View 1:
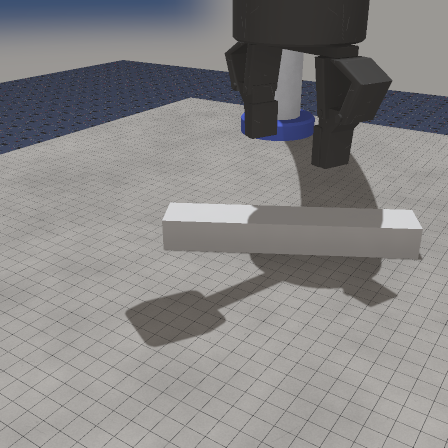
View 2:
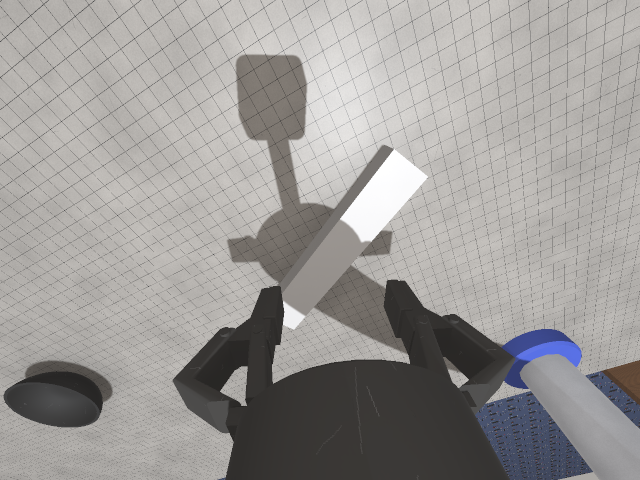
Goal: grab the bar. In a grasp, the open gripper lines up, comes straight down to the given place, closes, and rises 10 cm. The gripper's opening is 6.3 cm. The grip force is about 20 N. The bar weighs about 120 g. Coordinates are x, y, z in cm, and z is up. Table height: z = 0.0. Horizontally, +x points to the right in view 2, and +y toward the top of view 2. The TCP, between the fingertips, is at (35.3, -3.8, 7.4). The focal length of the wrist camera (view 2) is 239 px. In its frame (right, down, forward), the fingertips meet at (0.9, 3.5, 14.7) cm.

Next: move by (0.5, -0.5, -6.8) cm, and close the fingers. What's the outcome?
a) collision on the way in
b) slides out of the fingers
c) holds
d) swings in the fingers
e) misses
c
